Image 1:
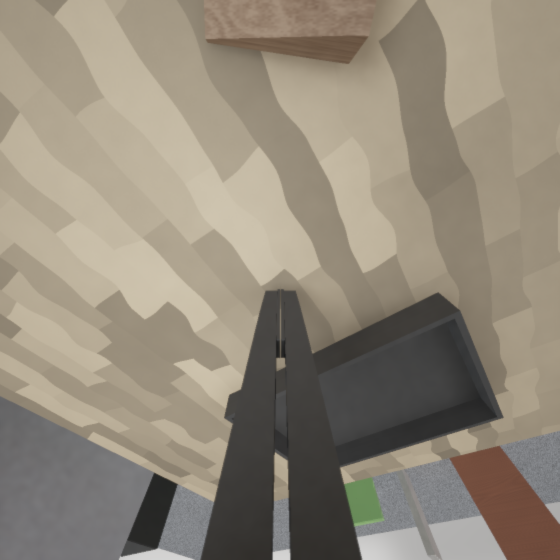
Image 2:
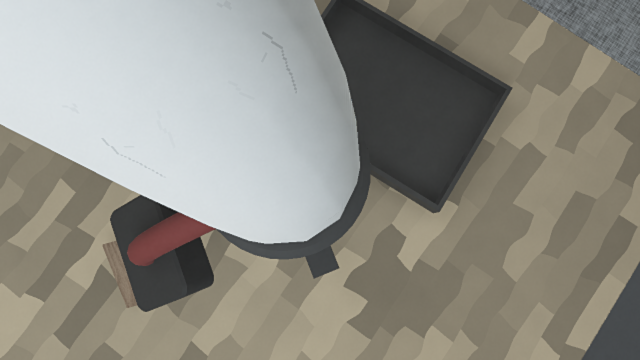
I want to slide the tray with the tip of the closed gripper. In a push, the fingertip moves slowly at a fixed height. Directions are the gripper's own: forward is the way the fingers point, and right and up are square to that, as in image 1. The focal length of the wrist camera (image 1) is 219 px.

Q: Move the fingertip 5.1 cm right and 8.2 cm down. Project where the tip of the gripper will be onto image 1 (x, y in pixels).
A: (347, 385)

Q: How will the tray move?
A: It slides along with almost no turn.
